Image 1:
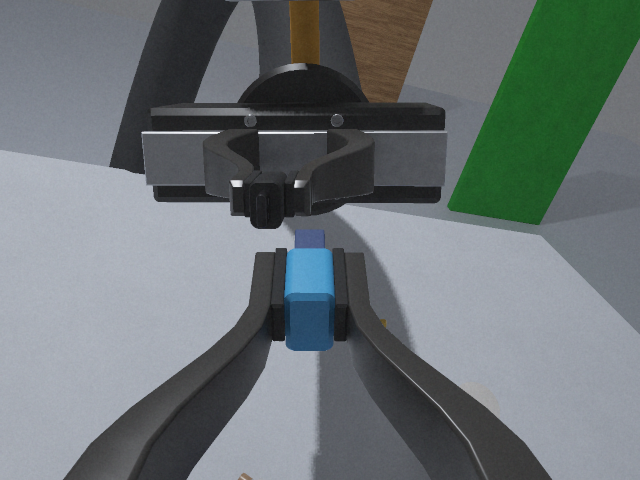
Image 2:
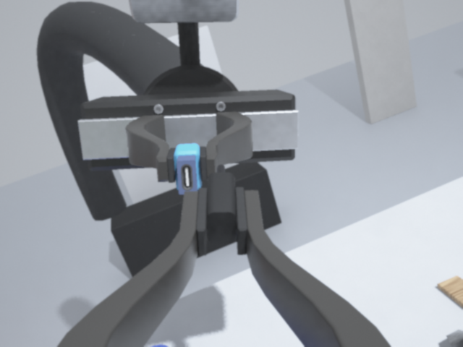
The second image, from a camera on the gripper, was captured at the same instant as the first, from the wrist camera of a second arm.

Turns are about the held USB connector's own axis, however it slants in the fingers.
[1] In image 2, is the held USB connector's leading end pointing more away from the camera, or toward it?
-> away
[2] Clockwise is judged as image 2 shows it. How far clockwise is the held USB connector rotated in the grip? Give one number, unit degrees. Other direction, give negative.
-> 0
